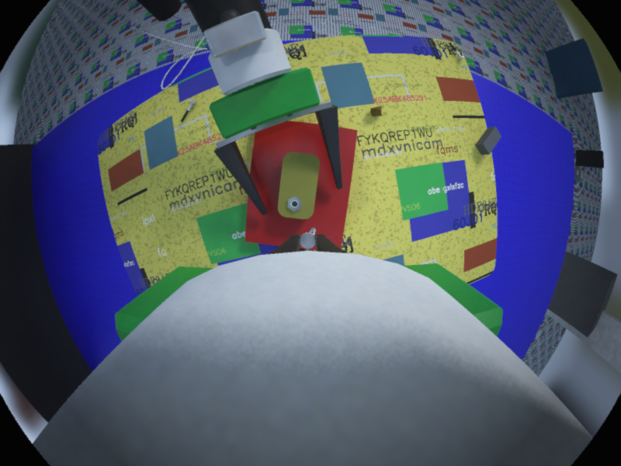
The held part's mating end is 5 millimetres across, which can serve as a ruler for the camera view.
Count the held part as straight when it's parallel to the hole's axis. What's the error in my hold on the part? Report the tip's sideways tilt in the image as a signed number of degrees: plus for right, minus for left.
8.5°

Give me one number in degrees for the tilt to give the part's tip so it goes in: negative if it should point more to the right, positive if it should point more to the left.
+8.5°

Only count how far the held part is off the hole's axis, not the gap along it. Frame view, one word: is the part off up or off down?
down

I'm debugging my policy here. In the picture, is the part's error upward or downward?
Downward

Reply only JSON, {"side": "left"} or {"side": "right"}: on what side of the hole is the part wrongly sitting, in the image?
{"side": "right"}
